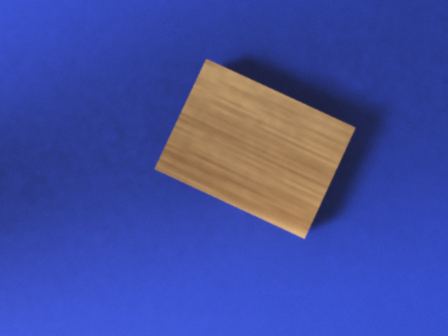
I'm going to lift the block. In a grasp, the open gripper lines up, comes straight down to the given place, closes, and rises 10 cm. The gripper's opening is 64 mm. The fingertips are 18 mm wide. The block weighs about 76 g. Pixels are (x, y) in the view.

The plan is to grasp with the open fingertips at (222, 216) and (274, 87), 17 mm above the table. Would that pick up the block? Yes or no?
Yes
